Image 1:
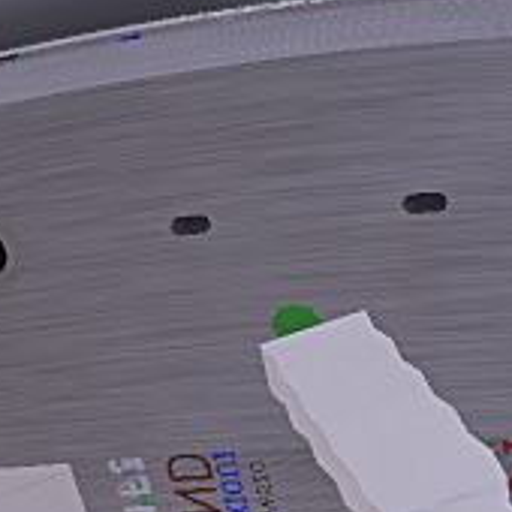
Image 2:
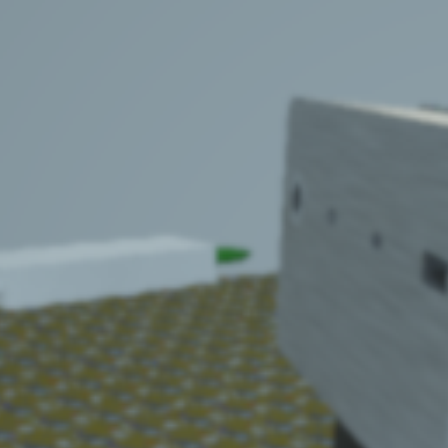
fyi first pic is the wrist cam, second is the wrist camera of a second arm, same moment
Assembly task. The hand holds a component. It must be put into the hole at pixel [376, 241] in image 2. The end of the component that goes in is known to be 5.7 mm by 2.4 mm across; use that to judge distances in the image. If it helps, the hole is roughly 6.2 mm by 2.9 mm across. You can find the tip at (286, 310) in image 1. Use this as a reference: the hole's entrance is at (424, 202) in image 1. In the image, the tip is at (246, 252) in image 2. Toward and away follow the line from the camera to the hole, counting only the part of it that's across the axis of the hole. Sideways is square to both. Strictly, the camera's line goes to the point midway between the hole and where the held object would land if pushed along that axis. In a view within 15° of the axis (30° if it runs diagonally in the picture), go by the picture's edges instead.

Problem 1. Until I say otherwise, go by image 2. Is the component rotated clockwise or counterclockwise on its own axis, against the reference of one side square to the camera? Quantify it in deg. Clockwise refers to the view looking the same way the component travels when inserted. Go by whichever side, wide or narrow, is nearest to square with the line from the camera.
Can't tell exactly from this view: probably between 33° clockwise and 18° counterclockwise. A closer look or another angle would help.

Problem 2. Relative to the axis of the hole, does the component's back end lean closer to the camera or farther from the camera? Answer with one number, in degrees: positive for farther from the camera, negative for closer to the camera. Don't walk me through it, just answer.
-31

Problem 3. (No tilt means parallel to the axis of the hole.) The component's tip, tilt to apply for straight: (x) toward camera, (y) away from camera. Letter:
x

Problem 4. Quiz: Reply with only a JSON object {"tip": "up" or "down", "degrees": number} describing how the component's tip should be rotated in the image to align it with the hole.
{"tip": "down", "degrees": 7}

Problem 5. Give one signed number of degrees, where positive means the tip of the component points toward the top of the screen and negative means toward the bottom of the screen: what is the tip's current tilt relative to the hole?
7

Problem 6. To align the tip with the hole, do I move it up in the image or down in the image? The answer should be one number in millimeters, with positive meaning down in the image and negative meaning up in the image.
-3.5

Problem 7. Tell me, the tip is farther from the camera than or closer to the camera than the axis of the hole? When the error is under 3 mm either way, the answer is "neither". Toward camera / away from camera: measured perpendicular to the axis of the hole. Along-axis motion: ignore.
Farther

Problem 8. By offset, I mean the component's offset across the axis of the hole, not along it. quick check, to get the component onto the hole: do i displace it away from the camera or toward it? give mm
toward the camera, 15.6 mm
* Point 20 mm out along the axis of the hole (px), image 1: (397, 260)
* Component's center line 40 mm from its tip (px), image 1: (405, 464)
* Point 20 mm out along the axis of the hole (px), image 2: (263, 233)
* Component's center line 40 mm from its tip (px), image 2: (49, 274)
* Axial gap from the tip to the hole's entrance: 20.0 mm
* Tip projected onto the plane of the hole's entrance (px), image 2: (353, 259)
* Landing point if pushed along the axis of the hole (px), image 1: (323, 248)
